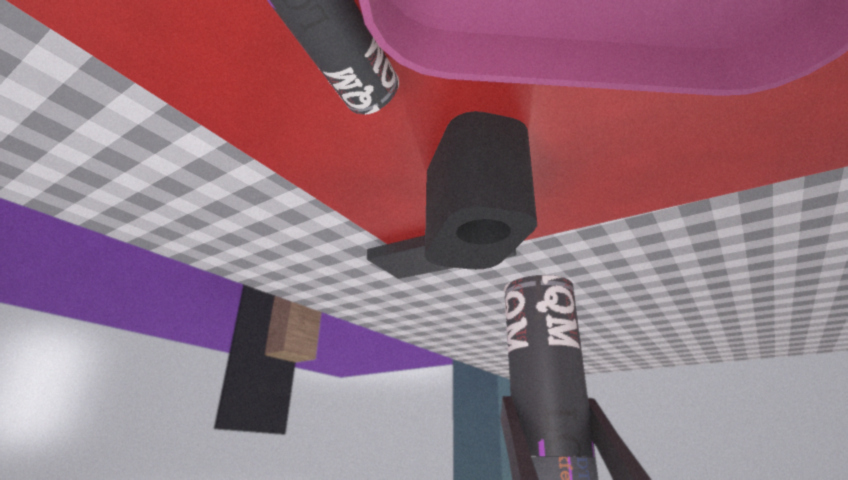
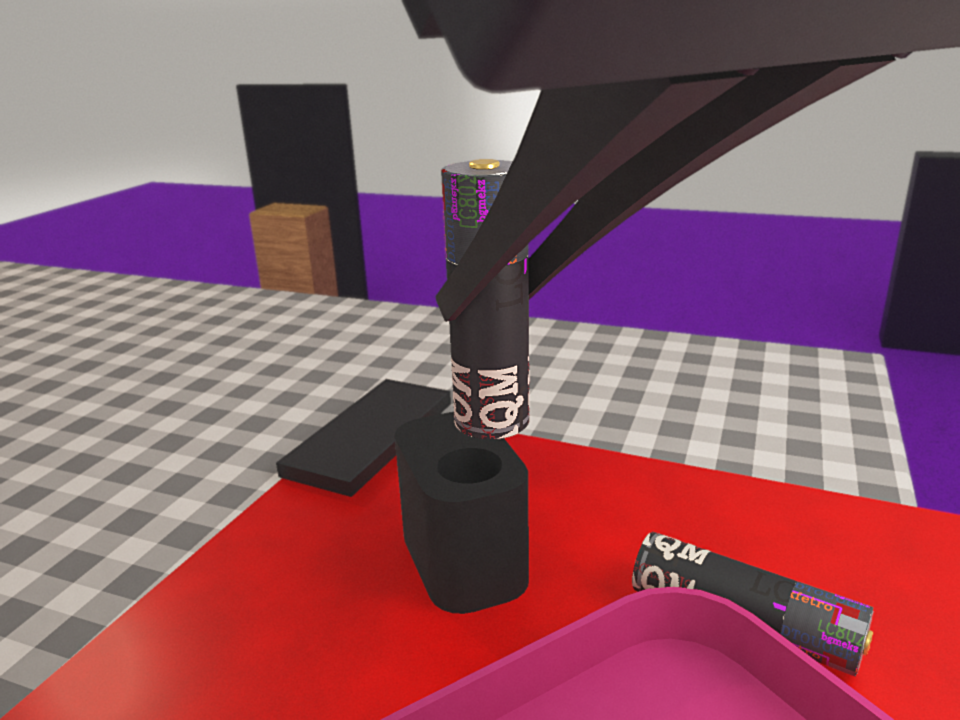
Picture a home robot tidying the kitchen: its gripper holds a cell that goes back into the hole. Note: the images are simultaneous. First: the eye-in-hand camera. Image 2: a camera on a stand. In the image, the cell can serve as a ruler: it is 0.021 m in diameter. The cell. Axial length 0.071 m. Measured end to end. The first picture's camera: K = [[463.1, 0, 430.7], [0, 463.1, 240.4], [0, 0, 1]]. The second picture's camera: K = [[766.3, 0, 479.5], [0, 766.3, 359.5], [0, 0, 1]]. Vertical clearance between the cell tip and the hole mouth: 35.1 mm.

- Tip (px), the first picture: (538, 286)
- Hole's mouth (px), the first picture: (483, 232)
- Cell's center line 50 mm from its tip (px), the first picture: (555, 465)
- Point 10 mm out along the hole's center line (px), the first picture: (484, 254)
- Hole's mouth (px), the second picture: (469, 465)
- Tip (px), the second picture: (492, 420)
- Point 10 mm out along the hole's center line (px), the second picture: (468, 439)
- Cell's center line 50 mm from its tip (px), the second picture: (486, 247)
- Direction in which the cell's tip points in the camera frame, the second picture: [0.03, 0.91, 0.42]
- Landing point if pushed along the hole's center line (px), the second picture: (495, 524)
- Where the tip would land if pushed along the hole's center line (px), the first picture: (529, 190)

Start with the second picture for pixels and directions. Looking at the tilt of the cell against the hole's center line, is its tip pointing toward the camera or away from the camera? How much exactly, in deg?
0°

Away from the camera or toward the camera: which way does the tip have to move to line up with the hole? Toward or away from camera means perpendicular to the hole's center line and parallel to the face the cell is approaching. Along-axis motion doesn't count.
Away

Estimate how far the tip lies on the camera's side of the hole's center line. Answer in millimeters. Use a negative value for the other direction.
33.1
